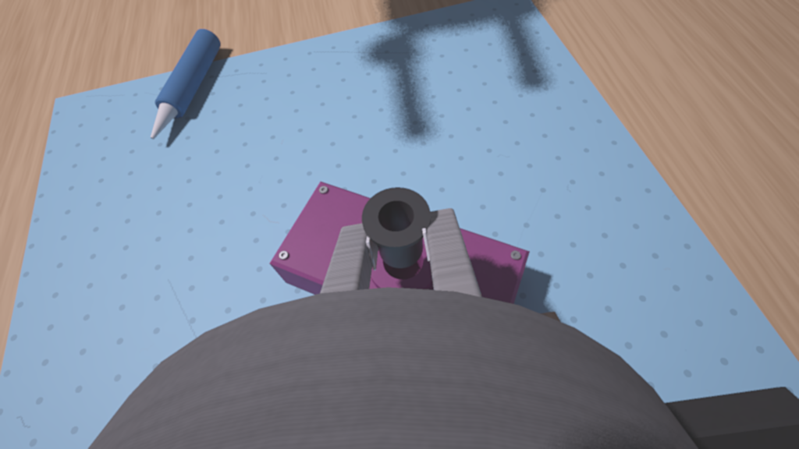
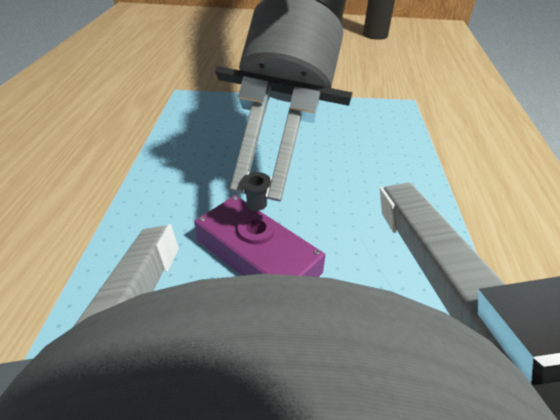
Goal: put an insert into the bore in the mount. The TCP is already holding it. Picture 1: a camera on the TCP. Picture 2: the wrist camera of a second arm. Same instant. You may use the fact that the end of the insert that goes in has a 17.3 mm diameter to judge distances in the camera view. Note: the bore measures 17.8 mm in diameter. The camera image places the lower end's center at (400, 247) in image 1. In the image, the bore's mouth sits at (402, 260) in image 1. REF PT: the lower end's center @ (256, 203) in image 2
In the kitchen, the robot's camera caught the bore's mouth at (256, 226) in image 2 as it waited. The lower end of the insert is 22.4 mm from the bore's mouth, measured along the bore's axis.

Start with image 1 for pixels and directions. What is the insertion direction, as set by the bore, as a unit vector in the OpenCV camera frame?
[0.06, 0.49, 0.87]
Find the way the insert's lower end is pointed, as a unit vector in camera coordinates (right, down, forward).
[0.06, 0.50, 0.87]
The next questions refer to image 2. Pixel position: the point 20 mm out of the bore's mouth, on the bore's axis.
(255, 209)
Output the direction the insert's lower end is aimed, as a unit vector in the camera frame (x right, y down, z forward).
[-0.02, 0.73, 0.68]
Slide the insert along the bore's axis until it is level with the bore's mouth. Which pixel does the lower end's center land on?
(257, 223)
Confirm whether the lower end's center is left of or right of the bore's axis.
Right
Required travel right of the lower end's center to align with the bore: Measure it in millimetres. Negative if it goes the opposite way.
-1.2
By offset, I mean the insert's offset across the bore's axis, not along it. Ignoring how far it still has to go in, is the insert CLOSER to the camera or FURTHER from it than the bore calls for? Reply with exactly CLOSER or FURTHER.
FURTHER
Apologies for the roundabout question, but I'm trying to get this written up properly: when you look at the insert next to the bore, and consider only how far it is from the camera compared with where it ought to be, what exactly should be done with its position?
Move it closer to the camera
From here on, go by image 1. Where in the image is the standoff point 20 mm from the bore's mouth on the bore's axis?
(399, 240)
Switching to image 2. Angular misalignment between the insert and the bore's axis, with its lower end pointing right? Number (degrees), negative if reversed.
0
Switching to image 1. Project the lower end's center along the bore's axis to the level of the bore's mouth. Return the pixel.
(404, 269)
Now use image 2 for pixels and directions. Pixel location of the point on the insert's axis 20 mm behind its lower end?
(256, 185)
